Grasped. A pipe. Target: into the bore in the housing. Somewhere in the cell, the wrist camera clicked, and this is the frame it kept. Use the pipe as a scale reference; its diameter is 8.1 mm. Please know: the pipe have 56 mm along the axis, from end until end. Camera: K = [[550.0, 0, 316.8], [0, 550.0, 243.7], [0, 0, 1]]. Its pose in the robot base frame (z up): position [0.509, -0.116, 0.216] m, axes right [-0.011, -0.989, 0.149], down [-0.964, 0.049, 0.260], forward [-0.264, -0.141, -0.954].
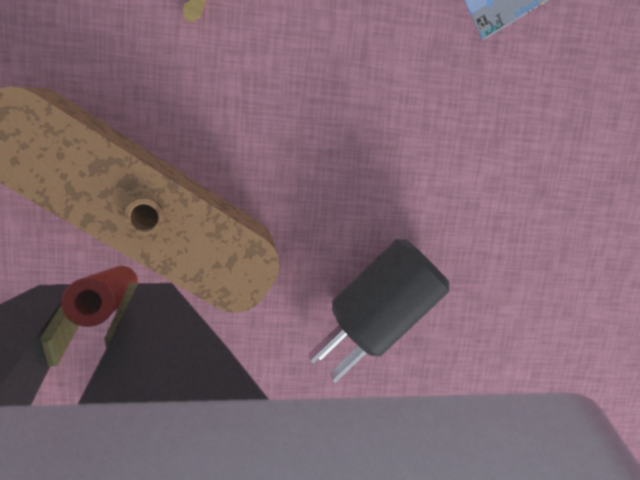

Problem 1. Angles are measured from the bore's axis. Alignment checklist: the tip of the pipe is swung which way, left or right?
left
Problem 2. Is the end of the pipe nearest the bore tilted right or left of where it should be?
left
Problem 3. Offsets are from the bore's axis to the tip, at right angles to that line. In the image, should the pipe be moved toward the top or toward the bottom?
Top
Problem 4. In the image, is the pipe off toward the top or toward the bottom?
Bottom
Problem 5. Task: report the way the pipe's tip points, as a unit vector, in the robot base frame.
[-0.26, 0.11, -0.96]
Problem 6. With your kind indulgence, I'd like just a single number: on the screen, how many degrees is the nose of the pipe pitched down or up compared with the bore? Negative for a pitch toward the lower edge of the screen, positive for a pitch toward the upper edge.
-15°
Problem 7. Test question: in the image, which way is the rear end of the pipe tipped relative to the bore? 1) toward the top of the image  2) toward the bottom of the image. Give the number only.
1
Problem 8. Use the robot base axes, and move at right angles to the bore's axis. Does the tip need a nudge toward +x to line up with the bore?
yes
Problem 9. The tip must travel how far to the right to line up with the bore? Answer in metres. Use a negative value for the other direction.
-0.0004
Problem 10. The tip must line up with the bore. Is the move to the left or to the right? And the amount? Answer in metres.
left, 0.0004 m
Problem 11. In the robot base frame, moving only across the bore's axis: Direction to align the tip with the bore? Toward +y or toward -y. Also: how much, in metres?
+y, 0.0003 m
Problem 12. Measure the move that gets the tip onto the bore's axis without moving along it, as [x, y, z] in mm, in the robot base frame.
[7.0, 0.3, 0.0]
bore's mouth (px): (144, 217)
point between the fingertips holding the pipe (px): (109, 294)
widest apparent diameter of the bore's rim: 28 px
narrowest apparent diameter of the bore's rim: 26 px
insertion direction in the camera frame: [-0.15, -0.26, 0.95]
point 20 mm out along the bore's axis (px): (134, 231)
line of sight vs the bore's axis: 15 degrees
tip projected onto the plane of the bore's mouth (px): (147, 237)
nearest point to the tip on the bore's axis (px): (117, 255)
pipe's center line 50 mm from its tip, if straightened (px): (66, 374)
